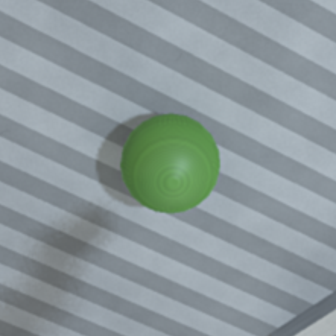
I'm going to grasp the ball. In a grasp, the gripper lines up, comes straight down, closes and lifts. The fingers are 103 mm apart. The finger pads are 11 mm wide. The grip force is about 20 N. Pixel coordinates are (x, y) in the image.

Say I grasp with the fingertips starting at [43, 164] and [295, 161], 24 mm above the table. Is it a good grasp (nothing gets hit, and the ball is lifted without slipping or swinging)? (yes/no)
yes
